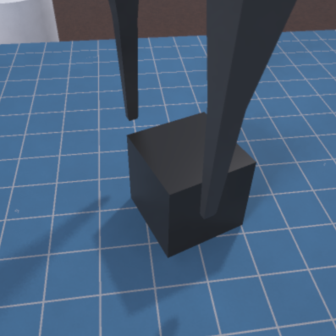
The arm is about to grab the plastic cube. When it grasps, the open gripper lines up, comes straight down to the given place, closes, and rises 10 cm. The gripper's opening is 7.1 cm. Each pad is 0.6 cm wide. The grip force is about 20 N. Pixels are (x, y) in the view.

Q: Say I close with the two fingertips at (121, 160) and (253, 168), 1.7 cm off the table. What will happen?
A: It slips out as the fingers close.
